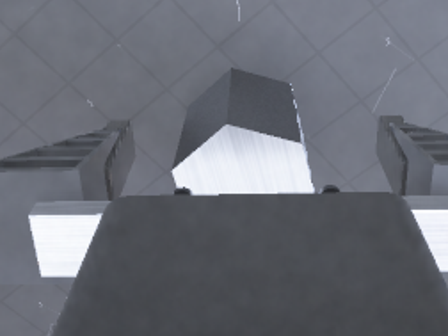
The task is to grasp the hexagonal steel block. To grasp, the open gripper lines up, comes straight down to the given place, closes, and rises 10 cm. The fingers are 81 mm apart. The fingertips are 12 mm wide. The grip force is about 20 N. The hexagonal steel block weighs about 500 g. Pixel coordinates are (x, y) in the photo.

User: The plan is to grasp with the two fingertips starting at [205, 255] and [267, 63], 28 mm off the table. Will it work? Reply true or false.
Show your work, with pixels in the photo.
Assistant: Way in: clear.
The fingers overlap it by 15 mm from their tips.
Width at the pads: 41 mm
Once gripped, the pads press on it head-on.
Weight: about 500 g
Center of mass: [245, 151], 3 mm horizontally from the middle of where it's gripped
The pads can hold that.
Answer: true
